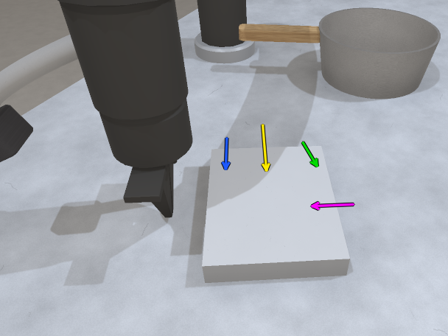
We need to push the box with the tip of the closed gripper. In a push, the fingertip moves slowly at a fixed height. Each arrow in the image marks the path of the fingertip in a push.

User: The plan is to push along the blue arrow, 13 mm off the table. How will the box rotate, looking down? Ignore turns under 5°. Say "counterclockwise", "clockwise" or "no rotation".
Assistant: counterclockwise

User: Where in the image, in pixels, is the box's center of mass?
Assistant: (271, 204)

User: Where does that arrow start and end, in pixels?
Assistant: From (226, 138) to (225, 168)
